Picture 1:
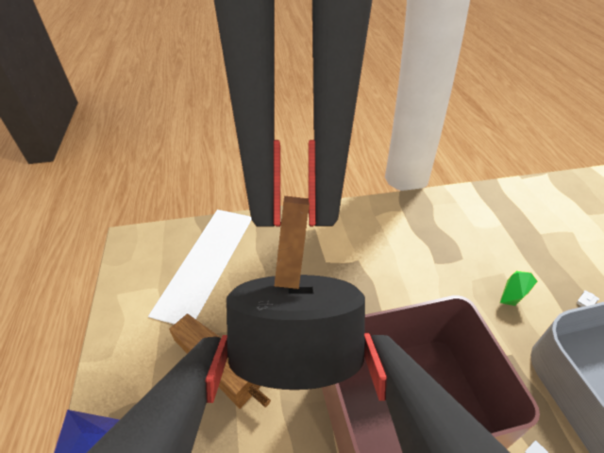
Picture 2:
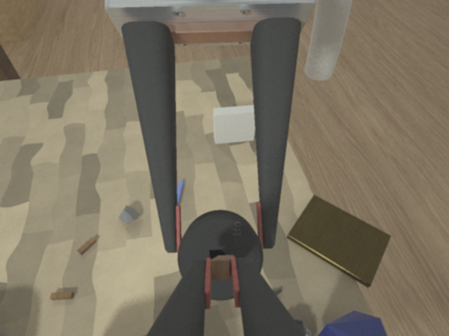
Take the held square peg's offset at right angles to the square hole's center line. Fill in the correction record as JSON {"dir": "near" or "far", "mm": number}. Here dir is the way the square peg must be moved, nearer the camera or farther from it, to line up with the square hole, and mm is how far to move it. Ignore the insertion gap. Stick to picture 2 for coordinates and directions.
{"dir": "near", "mm": 2}
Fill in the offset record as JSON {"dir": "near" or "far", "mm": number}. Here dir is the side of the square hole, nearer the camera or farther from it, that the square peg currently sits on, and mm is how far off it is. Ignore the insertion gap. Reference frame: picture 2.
{"dir": "far", "mm": 2}
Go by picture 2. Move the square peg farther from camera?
No
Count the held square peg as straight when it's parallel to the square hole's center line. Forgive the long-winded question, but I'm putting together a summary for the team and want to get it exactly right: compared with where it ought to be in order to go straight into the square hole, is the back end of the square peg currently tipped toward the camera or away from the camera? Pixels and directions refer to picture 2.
Toward
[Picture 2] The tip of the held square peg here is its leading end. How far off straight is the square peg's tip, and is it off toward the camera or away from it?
11°, away from the camera
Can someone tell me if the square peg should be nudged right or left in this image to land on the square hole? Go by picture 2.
It should be nudged left.
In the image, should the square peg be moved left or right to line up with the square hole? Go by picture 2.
Left
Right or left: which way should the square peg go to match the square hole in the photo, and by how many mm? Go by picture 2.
Left, 4 mm
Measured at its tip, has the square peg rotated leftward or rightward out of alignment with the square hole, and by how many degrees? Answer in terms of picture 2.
Rightward, 7°
